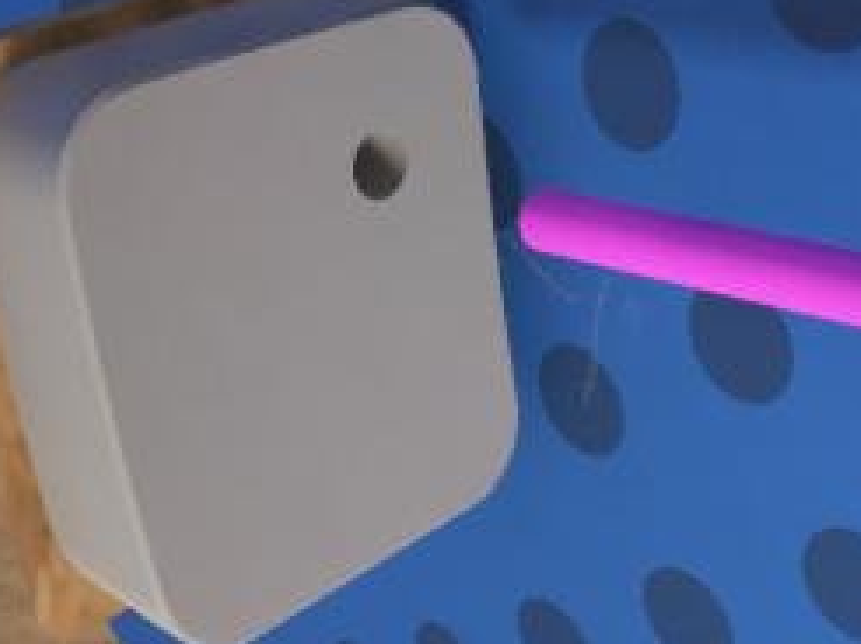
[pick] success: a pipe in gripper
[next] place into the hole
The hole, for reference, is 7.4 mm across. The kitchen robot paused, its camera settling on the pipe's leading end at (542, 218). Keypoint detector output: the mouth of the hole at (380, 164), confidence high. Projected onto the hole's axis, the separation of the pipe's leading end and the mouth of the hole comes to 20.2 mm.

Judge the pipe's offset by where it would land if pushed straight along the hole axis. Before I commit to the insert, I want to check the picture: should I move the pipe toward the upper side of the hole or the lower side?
Move it toward the upper side in the picture.
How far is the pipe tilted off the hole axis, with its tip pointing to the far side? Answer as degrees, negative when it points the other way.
0
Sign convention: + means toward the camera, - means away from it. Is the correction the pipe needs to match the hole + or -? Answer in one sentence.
The correction is +.
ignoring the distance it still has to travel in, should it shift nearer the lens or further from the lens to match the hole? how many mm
nearer the lens, 6 mm
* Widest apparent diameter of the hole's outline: 72 px
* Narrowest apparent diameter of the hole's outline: 53 px
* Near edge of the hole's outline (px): (354, 159)
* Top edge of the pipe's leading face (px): (549, 188)
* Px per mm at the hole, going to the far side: 7.3
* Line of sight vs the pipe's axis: 45°
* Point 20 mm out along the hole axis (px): (504, 190)
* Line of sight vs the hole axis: 38°
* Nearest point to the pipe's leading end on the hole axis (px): (506, 191)
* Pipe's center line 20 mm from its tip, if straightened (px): (692, 251)
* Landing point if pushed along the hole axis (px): (416, 190)
